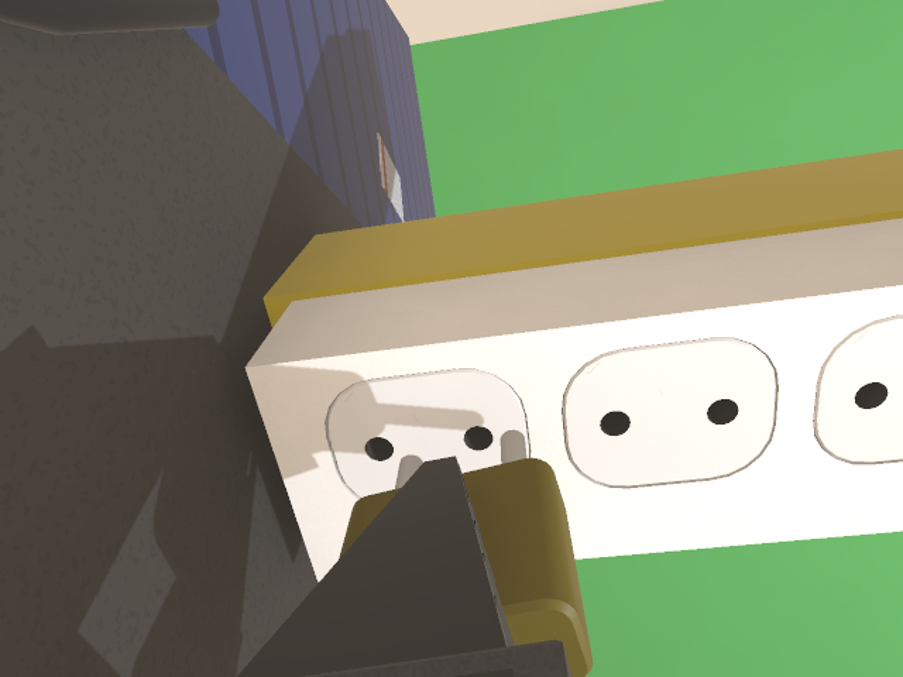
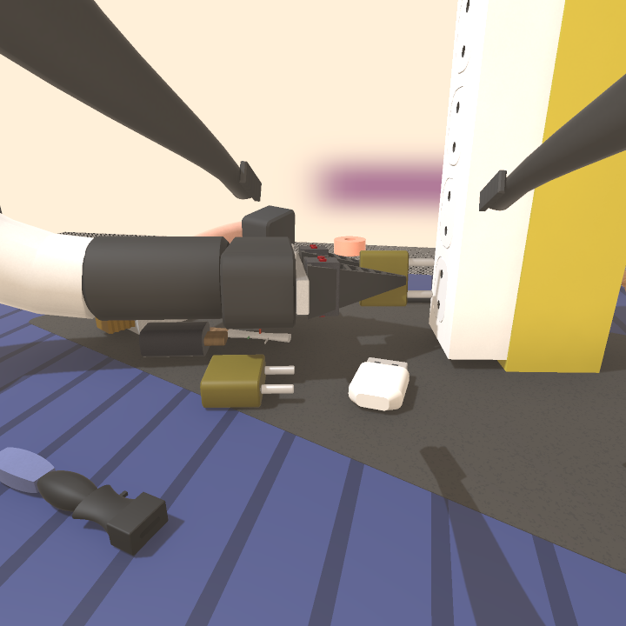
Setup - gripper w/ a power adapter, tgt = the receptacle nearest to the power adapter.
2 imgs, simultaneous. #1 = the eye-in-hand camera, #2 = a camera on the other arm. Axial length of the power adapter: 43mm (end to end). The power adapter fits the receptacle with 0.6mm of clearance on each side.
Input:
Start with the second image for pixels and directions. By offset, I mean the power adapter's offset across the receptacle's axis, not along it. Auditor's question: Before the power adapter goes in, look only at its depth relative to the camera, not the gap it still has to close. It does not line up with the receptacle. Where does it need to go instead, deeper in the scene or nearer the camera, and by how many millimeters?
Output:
Deeper in the scene, 1.0 mm
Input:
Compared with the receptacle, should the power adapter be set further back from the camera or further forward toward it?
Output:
Further back
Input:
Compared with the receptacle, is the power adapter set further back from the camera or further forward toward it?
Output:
Further forward
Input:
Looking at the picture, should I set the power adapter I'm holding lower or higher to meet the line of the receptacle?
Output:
lower
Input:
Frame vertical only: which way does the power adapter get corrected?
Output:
Toward the bottom
